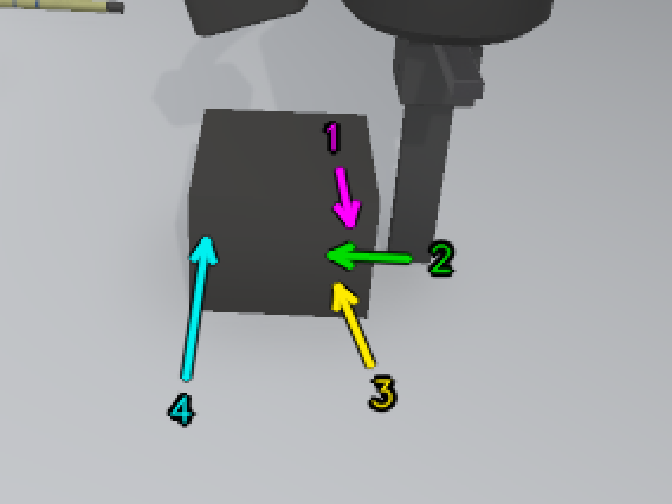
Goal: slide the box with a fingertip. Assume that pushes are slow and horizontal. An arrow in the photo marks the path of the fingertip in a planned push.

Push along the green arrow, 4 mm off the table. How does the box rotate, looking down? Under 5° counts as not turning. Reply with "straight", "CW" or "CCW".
straight
